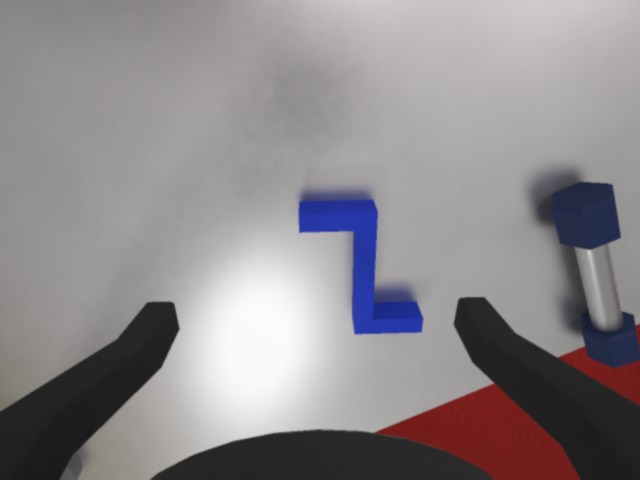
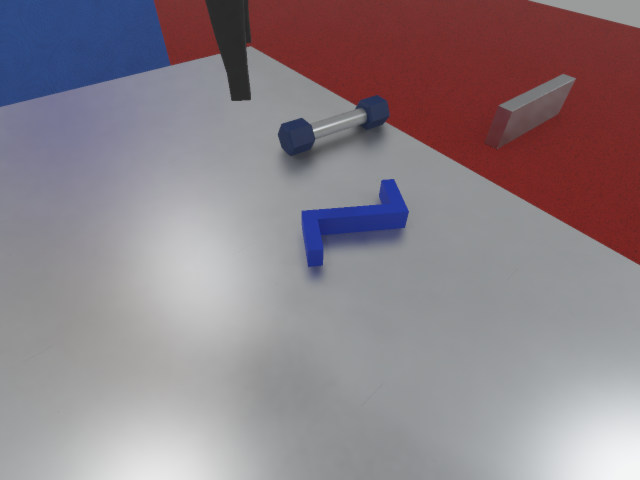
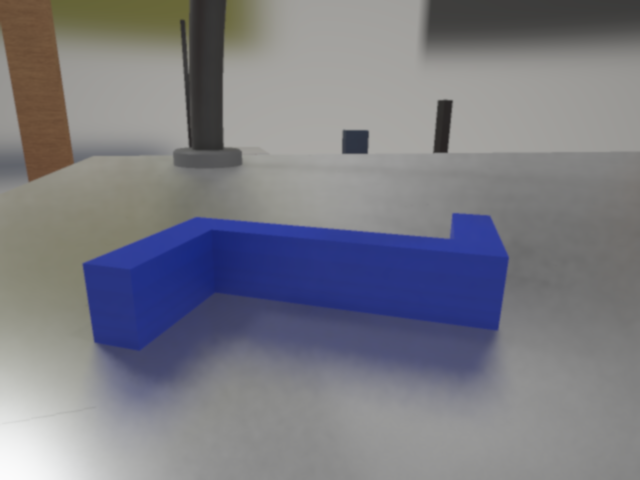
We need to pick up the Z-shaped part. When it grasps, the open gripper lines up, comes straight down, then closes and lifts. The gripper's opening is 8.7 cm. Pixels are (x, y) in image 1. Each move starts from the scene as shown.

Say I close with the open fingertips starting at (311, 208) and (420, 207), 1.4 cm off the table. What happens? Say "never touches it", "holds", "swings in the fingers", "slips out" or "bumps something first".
bumps something first

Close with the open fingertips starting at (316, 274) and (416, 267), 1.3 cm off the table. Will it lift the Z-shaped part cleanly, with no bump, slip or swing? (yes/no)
yes

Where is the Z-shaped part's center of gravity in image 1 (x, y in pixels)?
(363, 270)

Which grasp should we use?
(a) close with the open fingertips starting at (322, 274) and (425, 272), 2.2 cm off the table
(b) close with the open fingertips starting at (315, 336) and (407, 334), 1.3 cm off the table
(a)

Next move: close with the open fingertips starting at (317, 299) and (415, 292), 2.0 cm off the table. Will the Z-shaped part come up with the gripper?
Yes

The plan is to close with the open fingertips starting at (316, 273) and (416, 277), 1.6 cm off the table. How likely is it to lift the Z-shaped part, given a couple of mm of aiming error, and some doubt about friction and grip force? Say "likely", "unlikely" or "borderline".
likely
